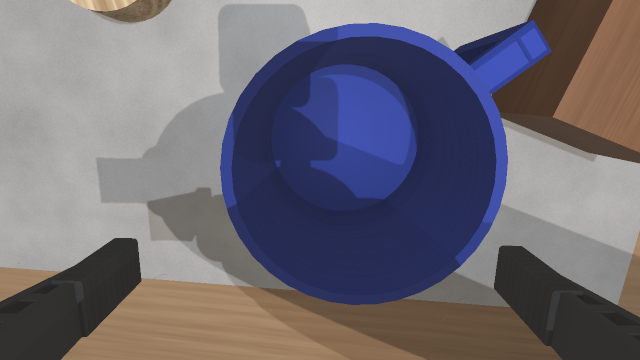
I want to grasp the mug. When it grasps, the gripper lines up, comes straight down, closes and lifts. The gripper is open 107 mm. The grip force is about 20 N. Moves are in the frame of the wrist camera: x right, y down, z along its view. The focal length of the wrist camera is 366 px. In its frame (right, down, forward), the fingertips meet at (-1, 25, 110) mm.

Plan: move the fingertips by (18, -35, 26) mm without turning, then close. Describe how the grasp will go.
It's held firmly, and lifts cleanly.

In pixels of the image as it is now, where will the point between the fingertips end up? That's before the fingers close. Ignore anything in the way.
(365, 153)

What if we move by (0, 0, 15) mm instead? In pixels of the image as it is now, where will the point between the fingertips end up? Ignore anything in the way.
(318, 254)

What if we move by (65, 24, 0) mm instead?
(532, 342)

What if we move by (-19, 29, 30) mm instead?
(269, 320)
